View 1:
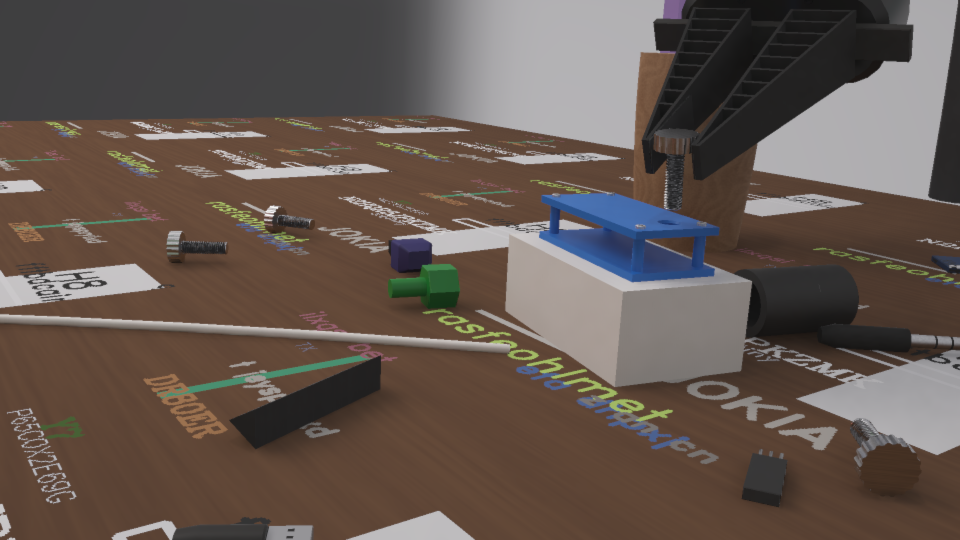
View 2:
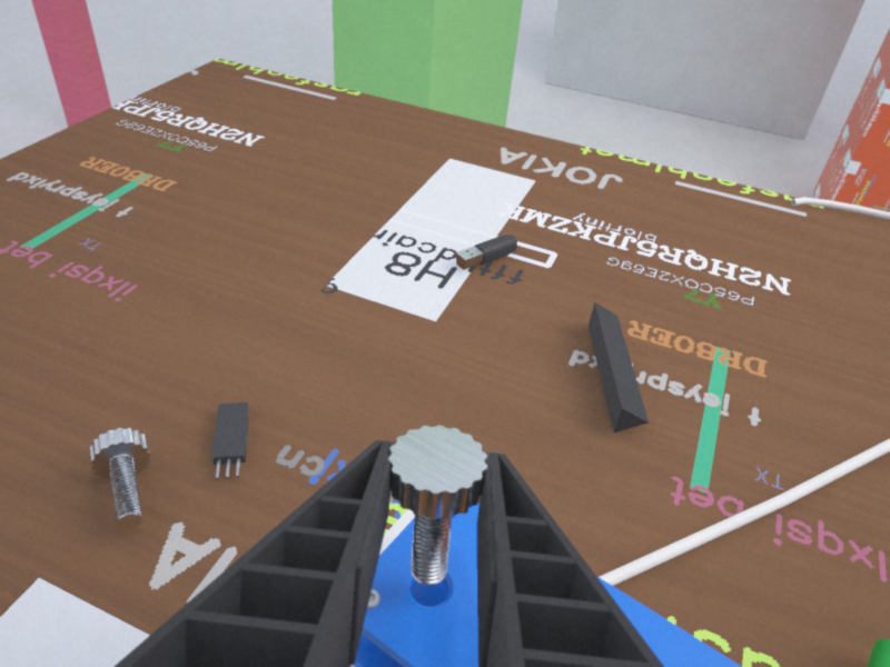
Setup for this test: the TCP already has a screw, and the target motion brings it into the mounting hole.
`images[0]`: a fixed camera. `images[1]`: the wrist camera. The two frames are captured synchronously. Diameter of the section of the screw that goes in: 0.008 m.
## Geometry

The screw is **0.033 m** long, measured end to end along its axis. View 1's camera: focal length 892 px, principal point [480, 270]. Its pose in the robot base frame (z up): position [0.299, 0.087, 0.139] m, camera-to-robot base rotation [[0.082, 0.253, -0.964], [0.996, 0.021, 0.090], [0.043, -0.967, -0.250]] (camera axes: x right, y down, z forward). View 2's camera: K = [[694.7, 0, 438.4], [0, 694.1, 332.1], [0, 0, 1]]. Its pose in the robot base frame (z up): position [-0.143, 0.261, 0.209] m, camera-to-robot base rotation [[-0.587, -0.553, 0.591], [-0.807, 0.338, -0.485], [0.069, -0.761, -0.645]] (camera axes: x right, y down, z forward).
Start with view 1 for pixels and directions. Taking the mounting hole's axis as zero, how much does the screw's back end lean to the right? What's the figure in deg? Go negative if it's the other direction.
-2
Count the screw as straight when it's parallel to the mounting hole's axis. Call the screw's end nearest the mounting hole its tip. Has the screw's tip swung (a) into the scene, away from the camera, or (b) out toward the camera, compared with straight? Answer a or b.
a
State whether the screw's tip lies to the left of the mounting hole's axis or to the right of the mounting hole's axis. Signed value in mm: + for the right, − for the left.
1
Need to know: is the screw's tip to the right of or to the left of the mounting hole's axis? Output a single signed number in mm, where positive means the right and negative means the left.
1
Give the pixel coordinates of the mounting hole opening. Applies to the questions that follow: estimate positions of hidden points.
[669, 222]
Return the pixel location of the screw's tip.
[672, 208]
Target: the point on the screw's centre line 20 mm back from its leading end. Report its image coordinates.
[675, 163]
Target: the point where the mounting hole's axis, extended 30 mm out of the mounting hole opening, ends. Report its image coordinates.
[676, 154]
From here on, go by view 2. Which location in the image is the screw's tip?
[428, 571]
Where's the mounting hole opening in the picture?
[429, 585]
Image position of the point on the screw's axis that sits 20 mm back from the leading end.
[434, 506]
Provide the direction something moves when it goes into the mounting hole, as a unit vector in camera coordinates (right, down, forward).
[-0.07, 0.76, 0.64]
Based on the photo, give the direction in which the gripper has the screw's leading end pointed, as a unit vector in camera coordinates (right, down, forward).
[-0.06, 0.84, 0.53]
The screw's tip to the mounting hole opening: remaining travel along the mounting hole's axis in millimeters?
7 mm
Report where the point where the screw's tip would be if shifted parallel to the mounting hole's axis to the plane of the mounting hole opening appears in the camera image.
[426, 586]
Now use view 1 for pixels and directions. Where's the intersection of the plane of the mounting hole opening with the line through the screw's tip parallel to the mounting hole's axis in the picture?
[671, 222]
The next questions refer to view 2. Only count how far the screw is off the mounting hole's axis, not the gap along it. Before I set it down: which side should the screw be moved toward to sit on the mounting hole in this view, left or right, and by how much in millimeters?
Right, 1 millimeter
